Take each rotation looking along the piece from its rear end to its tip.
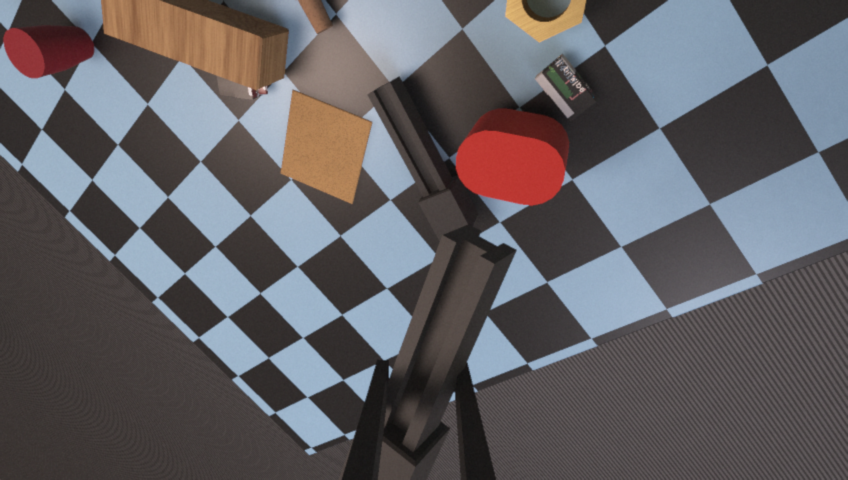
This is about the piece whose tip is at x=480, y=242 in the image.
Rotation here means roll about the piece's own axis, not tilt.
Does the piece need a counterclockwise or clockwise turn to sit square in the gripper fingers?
clockwise
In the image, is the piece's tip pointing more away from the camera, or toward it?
toward
